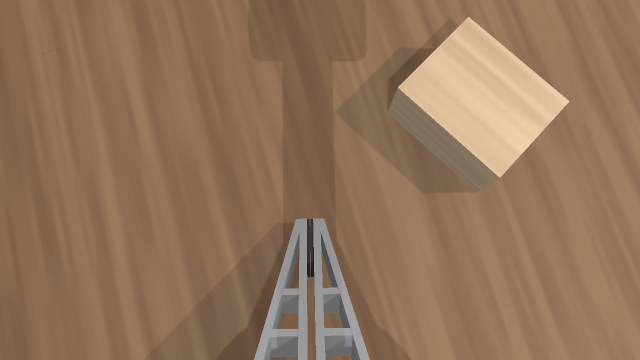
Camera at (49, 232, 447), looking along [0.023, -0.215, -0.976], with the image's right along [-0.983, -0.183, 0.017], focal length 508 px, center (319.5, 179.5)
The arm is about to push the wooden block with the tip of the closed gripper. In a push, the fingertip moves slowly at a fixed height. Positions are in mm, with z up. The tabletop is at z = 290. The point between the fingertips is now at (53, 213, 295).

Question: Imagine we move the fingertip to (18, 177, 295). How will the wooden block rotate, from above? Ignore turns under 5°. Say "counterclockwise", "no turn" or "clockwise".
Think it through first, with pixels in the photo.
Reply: The push goes from (310, 226) to (441, 132).
In the photo, it goes mostly right.
The center of mass is at (472, 107). Projected to the push's height, it's at (467, 113).
The push's line passes through the center of mass.
Pushing right, through the center of mass, slides it with almost no turn.
Answer: no turn

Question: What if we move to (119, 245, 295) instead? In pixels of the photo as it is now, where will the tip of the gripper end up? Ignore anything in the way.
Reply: (66, 289)

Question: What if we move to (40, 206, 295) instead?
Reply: (357, 208)
